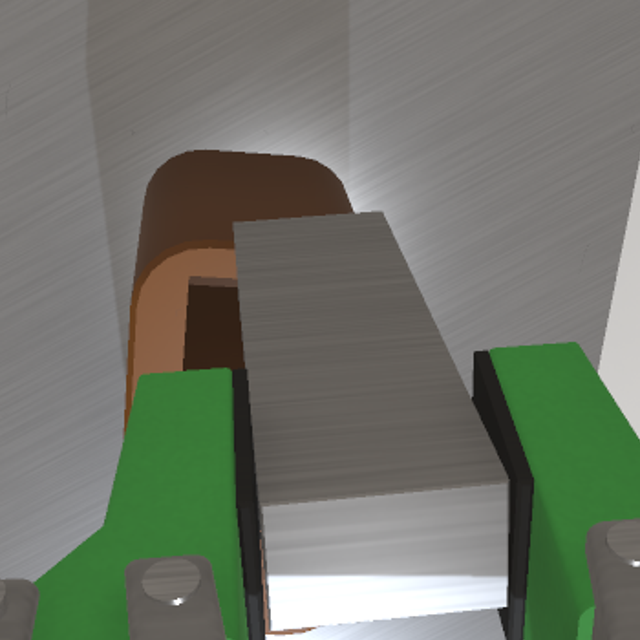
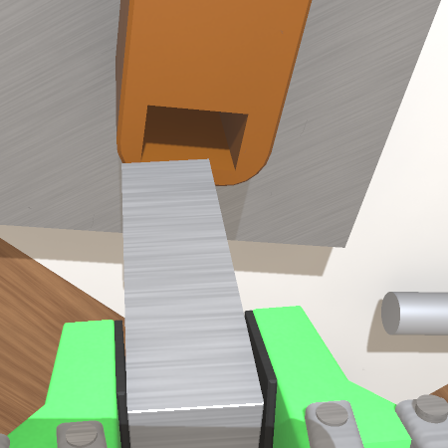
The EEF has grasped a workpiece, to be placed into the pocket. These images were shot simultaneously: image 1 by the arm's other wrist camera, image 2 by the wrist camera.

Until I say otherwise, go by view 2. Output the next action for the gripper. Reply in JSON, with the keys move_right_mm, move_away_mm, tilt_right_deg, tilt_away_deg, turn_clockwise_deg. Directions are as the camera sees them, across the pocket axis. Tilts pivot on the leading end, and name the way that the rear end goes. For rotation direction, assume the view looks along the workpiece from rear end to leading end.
{"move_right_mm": 9.0, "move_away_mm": -11.0, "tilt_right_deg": 0, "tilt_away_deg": 0, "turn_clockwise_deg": 9}
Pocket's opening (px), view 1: (266, 329)
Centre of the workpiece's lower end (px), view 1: (310, 258)
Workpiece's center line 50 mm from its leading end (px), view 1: (348, 407)
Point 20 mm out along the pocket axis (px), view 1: (274, 385)
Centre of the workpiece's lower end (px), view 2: (165, 183)
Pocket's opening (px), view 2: (193, 139)
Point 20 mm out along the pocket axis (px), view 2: (201, 180)
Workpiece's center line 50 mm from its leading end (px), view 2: (181, 312)
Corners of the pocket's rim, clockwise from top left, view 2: (147, 105), (248, 114), (235, 170), (140, 163)
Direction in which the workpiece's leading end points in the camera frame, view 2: [-0.05, -0.63, 0.77]
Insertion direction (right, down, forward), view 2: [-0.05, -0.63, 0.77]
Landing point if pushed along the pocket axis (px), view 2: (165, 180)
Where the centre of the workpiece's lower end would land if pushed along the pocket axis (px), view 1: (309, 255)

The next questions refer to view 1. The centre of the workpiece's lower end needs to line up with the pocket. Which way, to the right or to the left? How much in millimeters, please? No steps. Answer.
Left, 8.9 mm

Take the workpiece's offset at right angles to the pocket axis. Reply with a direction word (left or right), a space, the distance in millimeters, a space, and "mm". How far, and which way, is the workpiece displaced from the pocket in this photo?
right 8.9 mm
